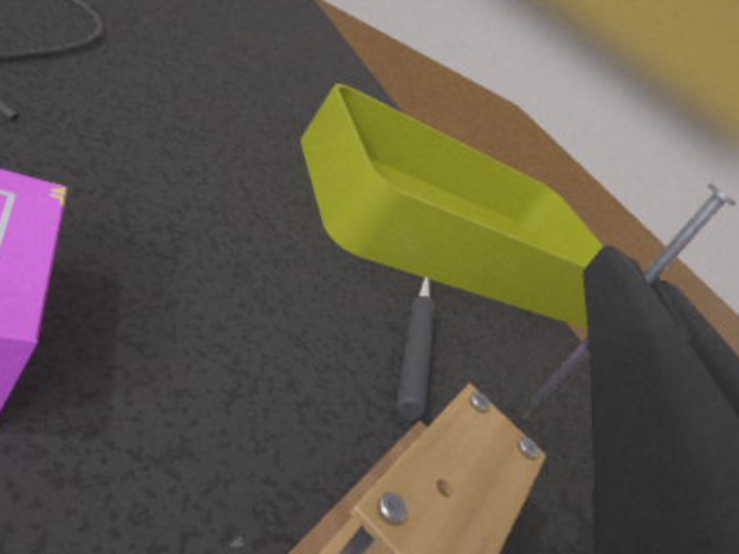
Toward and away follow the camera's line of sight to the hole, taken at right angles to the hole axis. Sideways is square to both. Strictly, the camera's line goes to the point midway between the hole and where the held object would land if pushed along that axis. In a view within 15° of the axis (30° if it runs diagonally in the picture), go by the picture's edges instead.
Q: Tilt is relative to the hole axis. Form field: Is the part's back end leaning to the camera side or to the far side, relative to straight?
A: The back end leans 2° to the far side.

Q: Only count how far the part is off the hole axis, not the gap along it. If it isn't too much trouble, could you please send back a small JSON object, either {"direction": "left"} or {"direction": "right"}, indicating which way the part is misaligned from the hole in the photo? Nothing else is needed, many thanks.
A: {"direction": "right"}

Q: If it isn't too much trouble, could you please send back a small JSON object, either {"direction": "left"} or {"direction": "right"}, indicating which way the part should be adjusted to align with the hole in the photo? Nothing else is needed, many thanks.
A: {"direction": "left"}

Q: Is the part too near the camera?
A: No

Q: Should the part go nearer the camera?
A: Yes

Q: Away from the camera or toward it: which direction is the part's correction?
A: Toward the camera.
